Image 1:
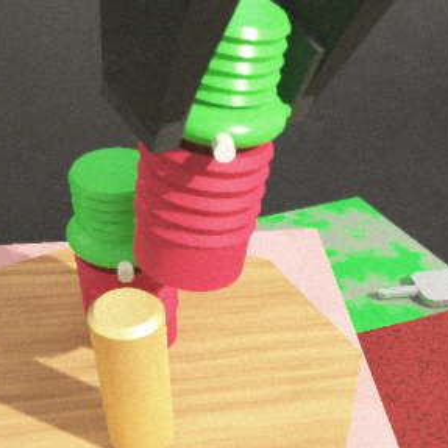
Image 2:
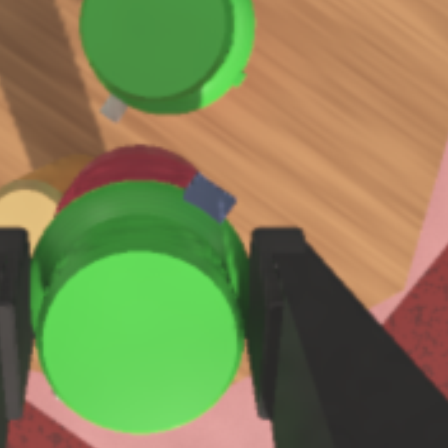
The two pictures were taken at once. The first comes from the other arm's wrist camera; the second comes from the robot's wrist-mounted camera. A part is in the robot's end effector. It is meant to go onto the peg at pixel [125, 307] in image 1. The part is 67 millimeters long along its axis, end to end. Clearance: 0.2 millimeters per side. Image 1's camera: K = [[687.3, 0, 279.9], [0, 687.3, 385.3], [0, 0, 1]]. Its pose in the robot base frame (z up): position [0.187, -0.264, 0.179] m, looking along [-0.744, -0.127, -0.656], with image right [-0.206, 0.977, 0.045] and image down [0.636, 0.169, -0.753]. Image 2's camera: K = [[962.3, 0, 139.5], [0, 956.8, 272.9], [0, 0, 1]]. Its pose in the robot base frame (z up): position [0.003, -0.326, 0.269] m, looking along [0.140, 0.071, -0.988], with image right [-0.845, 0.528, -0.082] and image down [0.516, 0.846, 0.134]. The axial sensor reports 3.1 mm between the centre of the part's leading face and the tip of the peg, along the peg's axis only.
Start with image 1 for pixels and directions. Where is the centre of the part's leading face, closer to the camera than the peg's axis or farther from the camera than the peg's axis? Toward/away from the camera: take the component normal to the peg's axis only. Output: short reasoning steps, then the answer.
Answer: Image 1: leading end at (188, 257), peg at (125, 307)
Image 2: leading end at (139, 221), peg at (26, 229)
Let g be the gap along the axis, d the offset away from image 1's camera, and s the offset to the right in image 1
s ≈ 18.2 mm
In image 1 it looks 12.2 mm out along the axis: 0.76 g + 0.65 d - 0.04 s = 12.2
In image 2 it looks -19.5 mm out along the axis: 0.31 g - 0.89 d - 0.32 s = -19.5
Solving: g = 3.0 mm, d = 16.4 mm
Final answer: farther

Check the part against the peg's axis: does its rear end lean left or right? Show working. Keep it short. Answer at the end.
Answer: Leading end at (188, 257)
50 mm back along its center line: (216, 82)
If it were straight, that would be at (181, 81)
The difference has a component of 35.1 px right
At about 4.31 px/mm, that's 35.1 / 4.31 = 8.1 mm
Its rear end leans asin(8.1 / 50) = 9° that way, so its leading end points left
Final answer: right

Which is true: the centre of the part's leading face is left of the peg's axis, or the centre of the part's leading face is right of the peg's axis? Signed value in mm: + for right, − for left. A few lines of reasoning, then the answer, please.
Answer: Leading end at (188, 257), peg at (125, 307)
Gap along the axis ≈ 3.1 mm
Pushed straight on, it lands at (189, 266)
Its miss has a component of 66.6 px right
Scale that way ≈ 3.65 px/mm
Offset = 66.6 / 3.65 = 18.2 mm
Final answer: 18.2
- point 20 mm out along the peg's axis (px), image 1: (117, 246)
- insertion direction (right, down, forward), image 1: [-0.07, 0.68, 0.73]
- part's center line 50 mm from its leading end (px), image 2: (139, 303)
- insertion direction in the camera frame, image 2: [0.14, -0.22, 0.96]
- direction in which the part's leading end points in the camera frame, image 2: [0.00, -0.30, 0.95]
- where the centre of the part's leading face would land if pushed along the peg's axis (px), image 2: (142, 219)
